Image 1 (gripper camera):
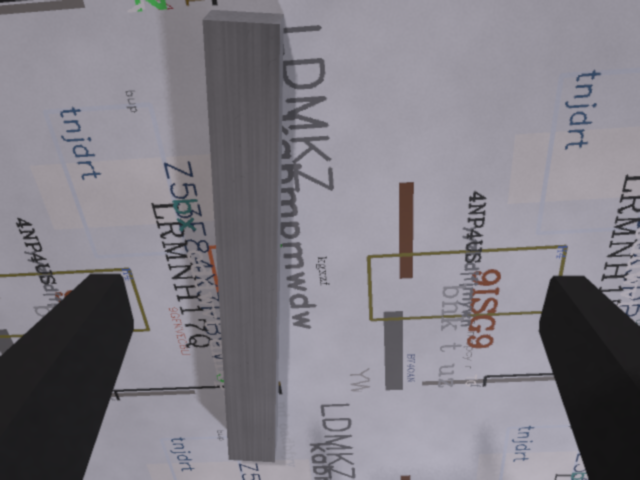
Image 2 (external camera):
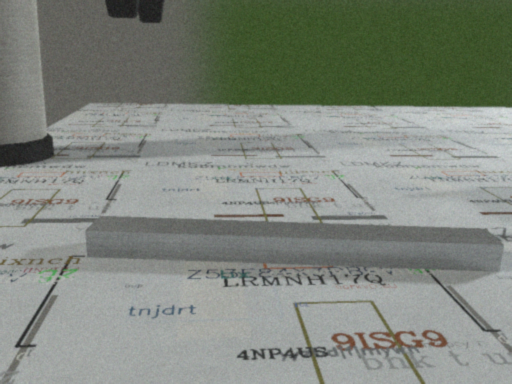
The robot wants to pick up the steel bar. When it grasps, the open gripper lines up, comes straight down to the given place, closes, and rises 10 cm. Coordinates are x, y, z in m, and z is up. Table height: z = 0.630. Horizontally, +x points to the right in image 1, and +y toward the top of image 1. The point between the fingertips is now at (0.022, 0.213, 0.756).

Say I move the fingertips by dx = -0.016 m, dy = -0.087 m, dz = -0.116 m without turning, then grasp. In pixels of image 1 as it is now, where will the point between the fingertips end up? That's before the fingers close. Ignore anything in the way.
(296, 286)

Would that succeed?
Yes

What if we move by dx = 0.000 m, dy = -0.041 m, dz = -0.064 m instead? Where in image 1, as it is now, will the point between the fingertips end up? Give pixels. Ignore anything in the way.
(333, 272)

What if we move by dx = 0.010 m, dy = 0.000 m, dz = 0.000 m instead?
(387, 300)
